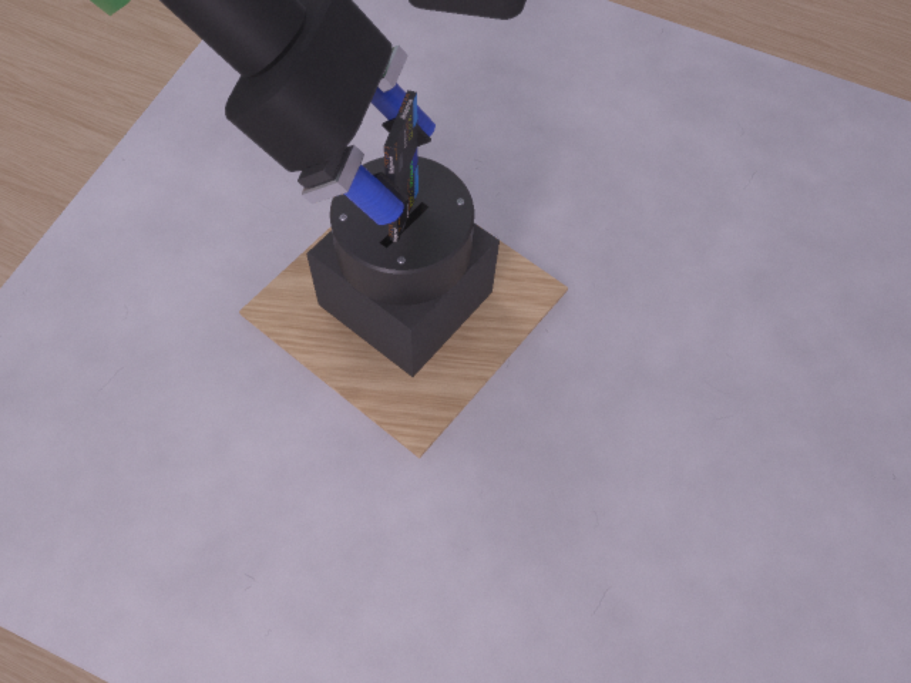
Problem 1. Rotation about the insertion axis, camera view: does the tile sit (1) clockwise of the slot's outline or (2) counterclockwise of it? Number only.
2
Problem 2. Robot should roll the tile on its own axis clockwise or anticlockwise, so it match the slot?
clockwise
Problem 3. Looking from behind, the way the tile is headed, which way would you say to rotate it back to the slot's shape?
Clockwise.
